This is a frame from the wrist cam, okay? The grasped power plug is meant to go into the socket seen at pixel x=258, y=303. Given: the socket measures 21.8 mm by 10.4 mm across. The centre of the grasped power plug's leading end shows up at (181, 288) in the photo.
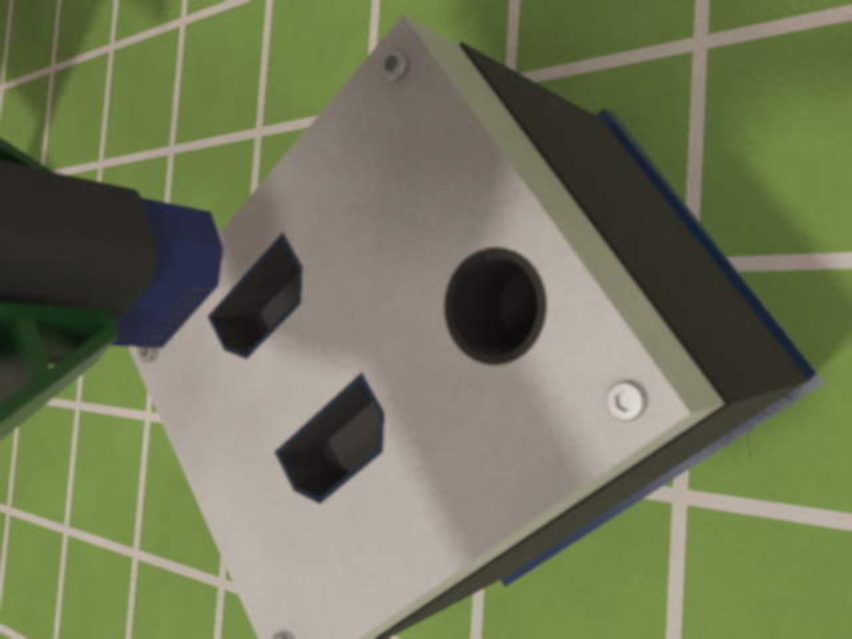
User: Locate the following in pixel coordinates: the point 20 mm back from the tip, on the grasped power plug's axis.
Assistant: (28, 270)
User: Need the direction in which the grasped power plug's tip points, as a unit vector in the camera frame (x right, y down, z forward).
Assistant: [0.66, 0.07, 0.74]
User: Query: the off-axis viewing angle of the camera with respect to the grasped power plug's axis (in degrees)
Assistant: 59 degrees
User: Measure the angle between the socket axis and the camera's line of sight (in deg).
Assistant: 46 degrees
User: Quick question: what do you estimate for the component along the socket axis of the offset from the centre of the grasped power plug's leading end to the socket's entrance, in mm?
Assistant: 27 mm
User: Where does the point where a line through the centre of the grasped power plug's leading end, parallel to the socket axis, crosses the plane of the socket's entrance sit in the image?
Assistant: (319, 295)
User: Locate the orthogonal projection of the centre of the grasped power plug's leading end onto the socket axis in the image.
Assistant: (118, 298)
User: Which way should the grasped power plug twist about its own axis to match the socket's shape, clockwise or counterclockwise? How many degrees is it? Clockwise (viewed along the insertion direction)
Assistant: Counterclockwise, 4 degrees
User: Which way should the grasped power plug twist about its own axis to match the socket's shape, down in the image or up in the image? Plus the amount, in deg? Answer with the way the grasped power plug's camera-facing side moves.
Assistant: Up, 4 degrees
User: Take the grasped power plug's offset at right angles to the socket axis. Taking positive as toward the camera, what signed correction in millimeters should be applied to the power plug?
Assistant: -14 mm
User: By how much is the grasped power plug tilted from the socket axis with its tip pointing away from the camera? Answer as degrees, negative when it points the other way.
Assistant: -7
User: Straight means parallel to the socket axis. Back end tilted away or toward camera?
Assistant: away
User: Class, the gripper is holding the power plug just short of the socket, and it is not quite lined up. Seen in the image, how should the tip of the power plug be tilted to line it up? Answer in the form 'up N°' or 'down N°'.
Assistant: up 3°
